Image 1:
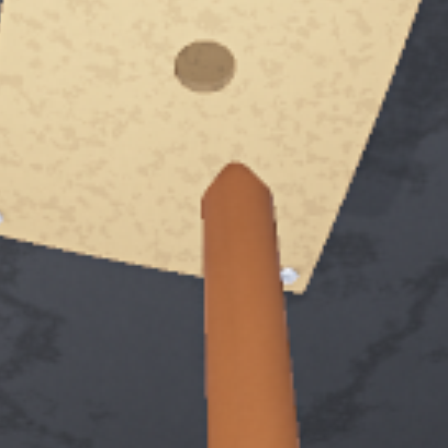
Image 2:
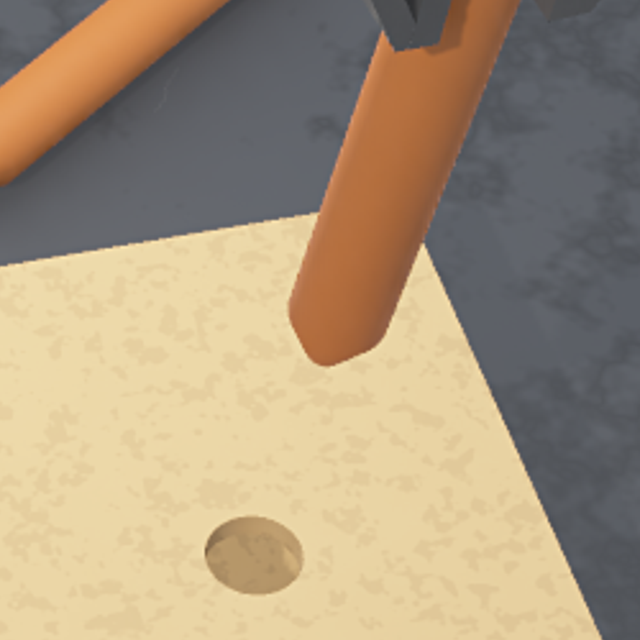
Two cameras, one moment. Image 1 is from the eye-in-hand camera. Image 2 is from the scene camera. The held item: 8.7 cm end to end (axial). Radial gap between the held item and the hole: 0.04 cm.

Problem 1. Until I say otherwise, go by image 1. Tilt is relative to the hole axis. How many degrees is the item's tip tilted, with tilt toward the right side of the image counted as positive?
-1.5°

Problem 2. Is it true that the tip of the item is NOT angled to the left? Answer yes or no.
no

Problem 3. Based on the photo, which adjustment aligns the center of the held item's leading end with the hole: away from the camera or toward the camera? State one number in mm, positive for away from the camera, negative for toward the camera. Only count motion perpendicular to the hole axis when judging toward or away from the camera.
0
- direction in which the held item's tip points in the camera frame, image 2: [-0.08, 0.48, 0.88]
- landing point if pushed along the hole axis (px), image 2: [288, 539]

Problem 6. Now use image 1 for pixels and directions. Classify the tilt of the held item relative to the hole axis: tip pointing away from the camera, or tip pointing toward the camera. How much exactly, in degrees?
7.3° toward

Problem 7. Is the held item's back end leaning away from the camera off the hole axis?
yes
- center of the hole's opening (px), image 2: [254, 555]
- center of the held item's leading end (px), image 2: [324, 350]
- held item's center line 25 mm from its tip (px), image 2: [374, 217]
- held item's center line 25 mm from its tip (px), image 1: [243, 284]
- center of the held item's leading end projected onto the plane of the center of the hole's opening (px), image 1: [230, 66]
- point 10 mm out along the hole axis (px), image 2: [262, 506]
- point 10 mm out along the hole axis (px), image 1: [204, 92]
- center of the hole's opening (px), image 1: [204, 67]
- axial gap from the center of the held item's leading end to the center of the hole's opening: 36 mm

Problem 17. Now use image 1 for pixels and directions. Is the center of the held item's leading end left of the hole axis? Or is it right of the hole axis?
right
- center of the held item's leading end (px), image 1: [235, 172]

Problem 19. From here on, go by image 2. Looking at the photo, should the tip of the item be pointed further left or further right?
It should be pointed further right.

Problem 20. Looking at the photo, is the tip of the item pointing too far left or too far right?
It's pointing too far left.
